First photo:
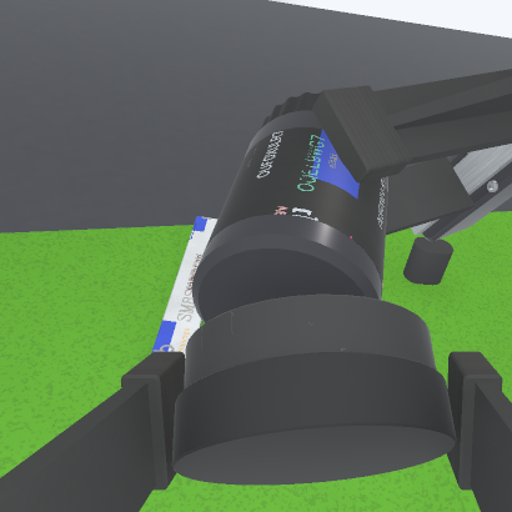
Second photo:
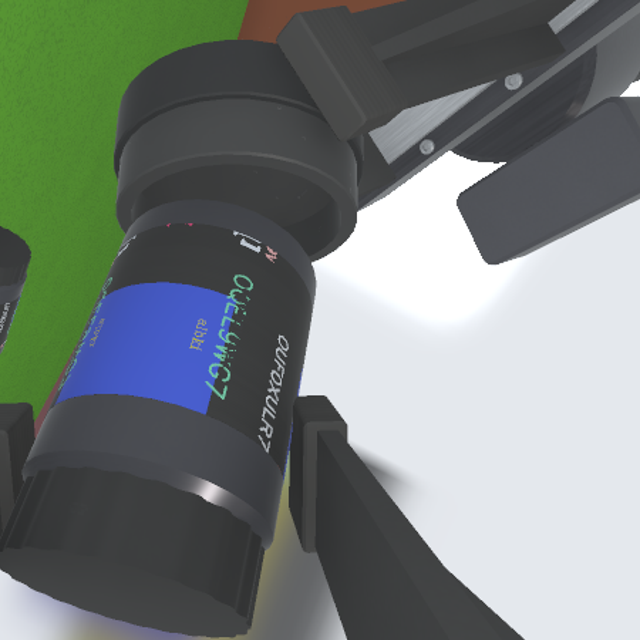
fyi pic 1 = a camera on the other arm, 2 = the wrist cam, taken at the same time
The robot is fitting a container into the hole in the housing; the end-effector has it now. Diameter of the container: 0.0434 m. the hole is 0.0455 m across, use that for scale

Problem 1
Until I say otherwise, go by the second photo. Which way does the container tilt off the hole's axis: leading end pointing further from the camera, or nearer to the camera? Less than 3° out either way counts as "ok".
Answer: further
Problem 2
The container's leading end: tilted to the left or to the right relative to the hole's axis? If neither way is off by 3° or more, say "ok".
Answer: right
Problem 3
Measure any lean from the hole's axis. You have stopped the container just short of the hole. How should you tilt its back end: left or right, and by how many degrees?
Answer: Right, 10°
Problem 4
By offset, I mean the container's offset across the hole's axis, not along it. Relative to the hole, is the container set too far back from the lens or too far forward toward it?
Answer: Too far back from the lens, 4.2 mm.
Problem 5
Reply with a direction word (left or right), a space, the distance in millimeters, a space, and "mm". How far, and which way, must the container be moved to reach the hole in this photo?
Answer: right 3.3 mm
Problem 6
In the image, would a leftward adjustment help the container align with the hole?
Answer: No
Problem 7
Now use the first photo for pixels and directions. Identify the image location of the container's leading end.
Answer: (284, 315)
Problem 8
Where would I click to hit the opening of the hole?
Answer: (310, 349)
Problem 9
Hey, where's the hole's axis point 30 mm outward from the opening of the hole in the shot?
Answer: (302, 235)
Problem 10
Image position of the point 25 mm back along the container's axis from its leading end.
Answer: (301, 245)
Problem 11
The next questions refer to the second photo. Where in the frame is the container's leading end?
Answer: (218, 271)
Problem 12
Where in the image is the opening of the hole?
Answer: (235, 225)
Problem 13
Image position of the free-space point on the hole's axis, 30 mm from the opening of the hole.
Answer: (230, 356)
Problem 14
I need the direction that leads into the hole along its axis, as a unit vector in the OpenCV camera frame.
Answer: [0.04, -0.95, 0.29]
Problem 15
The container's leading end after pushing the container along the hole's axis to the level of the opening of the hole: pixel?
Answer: (220, 234)
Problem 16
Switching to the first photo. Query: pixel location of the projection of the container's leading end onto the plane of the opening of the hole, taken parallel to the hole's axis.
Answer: (286, 353)
